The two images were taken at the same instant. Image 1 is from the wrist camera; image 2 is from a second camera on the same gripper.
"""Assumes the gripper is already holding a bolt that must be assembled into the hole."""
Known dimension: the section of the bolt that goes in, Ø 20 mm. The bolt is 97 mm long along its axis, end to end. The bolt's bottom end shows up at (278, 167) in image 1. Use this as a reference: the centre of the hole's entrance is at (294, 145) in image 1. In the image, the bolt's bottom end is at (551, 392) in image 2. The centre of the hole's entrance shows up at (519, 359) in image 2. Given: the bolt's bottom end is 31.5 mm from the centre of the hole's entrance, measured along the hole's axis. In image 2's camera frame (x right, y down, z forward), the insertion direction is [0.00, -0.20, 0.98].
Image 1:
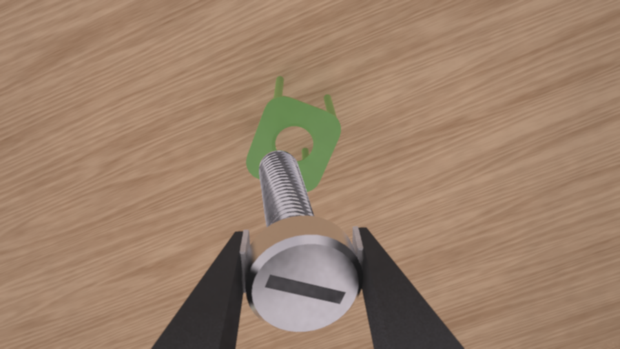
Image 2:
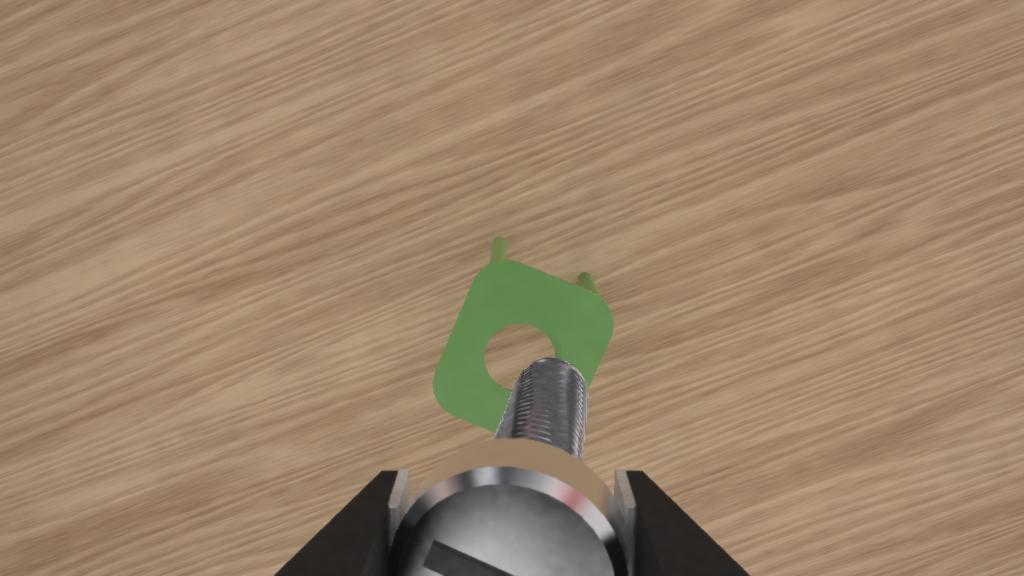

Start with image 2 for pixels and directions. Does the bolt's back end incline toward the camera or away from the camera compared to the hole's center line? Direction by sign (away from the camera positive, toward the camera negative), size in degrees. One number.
-1
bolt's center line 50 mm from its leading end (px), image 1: (289, 216)
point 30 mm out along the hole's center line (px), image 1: (294, 165)
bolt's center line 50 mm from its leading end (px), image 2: (533, 466)
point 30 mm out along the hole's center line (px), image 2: (520, 391)
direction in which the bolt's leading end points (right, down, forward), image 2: [0.12, -0.19, 0.97]
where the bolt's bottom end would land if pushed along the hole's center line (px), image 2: (546, 358)
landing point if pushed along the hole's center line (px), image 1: (279, 145)

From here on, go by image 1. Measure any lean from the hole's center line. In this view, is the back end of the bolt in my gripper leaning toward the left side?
No

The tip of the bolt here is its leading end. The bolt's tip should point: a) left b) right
b
